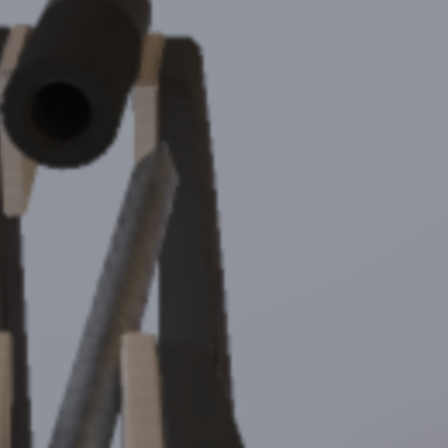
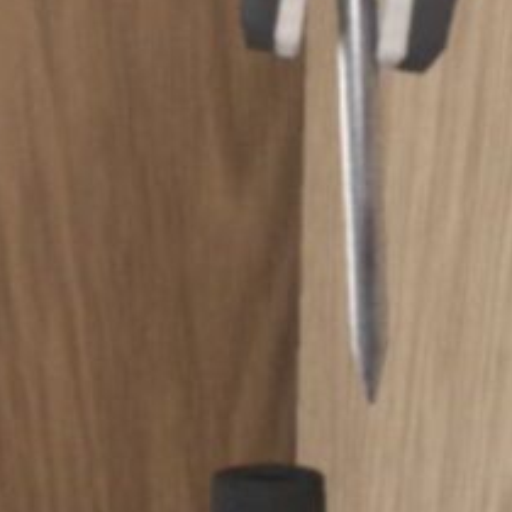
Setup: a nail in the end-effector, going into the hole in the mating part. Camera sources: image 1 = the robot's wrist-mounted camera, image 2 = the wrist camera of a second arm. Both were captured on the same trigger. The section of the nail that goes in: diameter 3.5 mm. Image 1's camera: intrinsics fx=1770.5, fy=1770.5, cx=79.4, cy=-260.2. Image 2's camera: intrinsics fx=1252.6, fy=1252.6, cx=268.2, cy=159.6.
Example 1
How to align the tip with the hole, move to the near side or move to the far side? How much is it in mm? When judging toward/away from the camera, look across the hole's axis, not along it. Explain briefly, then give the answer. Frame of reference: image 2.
Image 2: tip at (371, 403), hole at (268, 473)
Image 1: tip at (163, 144), hole at (59, 114)
Let g be the gap along the axis, d the offset away from image 2's camera, and s the offset to the right in image 2
s ≈ 9.1 mm
In image 2 it looks 5.9 mm out along the axis: 0.98 g + 0.18 d - 0.01 s = 5.9
In image 1 it looks -0.9 mm out along the axis: 0.4 g - 0.87 d - 0.28 s = -0.9
Solving: g = 6.0 mm, d = 0.8 mm
Answer: 0.8 mm to the near side
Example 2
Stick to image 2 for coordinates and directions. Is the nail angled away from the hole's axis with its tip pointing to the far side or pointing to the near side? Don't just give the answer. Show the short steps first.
If it were straight, the nail would be seen about 82° from end-on
It's seen about 77° from end-on
Its back end leans 82 - 77 = 5° to the near side, so its tip points to the far side
Answer: Far side
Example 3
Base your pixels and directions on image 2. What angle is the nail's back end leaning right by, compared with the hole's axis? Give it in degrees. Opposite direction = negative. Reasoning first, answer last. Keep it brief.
Tip at (371, 403)
30 mm back along its center line: (359, 63)
If it were straight, that would be at (370, 66)
The difference has a component of 12.2 px left
At about 11.32 px/mm, that's 12.2 / 11.32 = 1.1 mm
Its back end leans asin(1.1 / 30) = 2° that way, so its tip points right
Answer: -2
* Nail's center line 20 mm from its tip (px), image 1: (123, 288)
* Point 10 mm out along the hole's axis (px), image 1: (40, 163)
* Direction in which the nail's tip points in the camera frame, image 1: [0.18, -0.27, 0.95]
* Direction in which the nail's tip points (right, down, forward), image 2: [0.04, 1.00, 0.04]
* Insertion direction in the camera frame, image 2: [0.00, 1.00, -0.06]
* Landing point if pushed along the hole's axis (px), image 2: (372, 472)
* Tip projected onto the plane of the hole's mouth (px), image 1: (170, 115)
